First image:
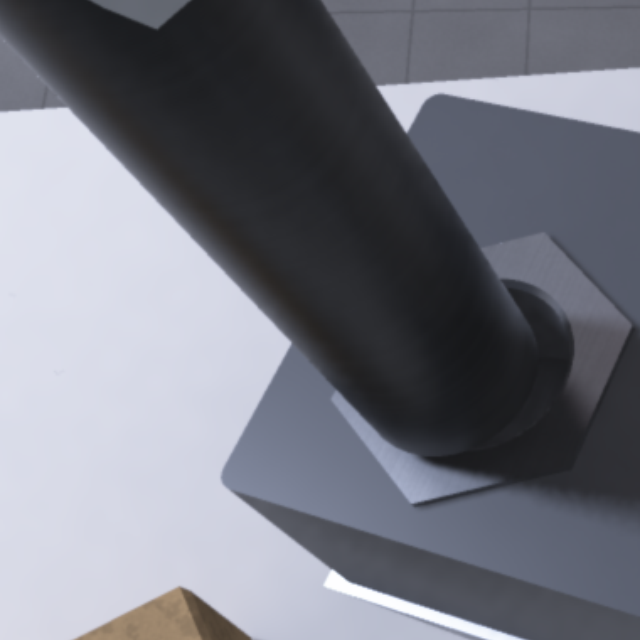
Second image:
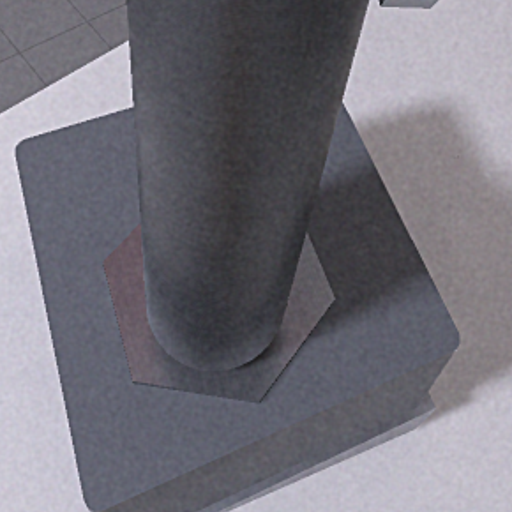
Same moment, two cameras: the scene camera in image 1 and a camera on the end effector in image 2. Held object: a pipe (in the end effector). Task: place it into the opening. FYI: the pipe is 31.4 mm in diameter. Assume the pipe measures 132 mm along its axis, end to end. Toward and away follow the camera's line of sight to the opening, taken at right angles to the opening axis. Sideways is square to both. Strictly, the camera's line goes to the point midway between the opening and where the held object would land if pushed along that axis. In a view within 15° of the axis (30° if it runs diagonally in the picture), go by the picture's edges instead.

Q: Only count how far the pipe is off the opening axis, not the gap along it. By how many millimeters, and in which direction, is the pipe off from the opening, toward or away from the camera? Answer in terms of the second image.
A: 5 mm toward the camera

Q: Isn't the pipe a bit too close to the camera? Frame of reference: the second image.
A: Yes

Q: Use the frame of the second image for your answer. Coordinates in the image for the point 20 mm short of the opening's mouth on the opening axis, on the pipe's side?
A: x=219, y=244

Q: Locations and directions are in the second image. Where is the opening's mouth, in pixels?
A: x=218, y=280

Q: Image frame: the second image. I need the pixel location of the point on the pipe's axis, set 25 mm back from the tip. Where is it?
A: x=221, y=249

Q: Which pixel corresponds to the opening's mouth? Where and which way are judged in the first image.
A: x=480, y=362

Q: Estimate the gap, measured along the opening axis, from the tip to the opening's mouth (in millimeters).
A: 4 mm

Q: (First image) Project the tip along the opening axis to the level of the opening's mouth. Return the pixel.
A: x=458, y=383

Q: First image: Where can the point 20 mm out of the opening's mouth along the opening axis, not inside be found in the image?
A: x=435, y=305

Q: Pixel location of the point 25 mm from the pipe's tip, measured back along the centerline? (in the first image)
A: x=393, y=300

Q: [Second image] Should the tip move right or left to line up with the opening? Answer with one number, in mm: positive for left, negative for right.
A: 0

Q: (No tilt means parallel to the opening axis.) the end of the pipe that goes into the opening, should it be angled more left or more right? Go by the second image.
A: right

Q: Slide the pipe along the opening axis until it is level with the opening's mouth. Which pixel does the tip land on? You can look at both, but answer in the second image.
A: x=216, y=302

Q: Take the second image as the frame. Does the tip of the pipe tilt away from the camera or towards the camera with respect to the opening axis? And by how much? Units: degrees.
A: 0°

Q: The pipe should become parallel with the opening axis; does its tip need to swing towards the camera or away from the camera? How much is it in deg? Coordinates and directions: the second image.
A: 0°

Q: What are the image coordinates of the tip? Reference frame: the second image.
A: x=217, y=295

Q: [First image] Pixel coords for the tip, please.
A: x=449, y=371

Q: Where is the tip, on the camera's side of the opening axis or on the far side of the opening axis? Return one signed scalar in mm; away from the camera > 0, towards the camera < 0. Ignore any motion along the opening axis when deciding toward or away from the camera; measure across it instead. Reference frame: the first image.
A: -1

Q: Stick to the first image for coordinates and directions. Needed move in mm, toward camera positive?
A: -1 mm

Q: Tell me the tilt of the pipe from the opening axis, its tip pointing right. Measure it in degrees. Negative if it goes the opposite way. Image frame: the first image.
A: -1
